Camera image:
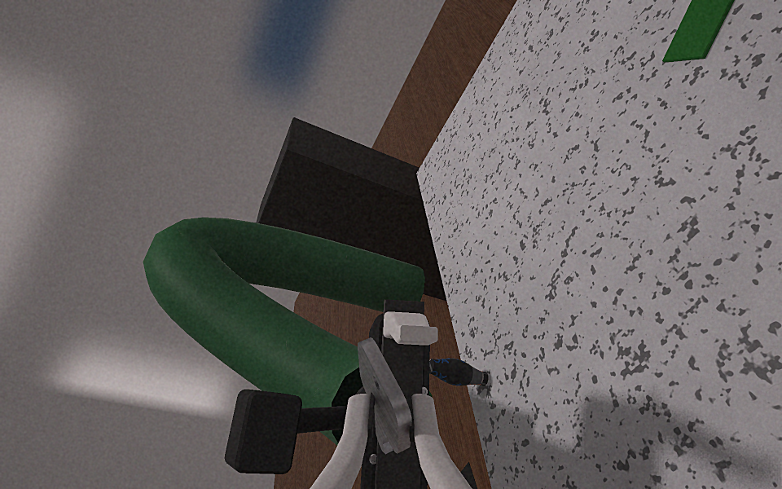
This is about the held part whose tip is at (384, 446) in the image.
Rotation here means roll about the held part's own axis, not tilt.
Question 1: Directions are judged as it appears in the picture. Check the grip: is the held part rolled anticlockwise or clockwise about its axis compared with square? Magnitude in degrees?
anticlockwise, 26°
